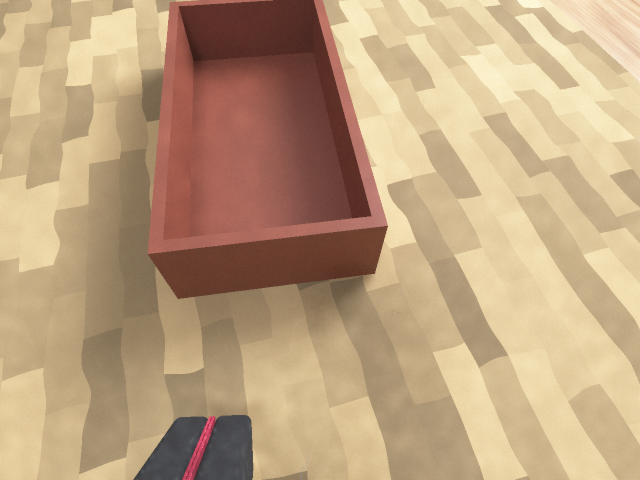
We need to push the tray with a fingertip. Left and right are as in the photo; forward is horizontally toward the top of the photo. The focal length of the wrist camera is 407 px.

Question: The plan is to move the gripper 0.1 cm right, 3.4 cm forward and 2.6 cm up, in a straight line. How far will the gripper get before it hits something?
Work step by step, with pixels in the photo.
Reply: Path of the gripper's tip: (213, 446) to (214, 283)
Height above the table: 1.1 cm to 3.6 cm
Nothing is in the way.
Answer: All the way

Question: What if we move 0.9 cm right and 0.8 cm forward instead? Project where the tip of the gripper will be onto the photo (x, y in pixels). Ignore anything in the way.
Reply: (252, 413)
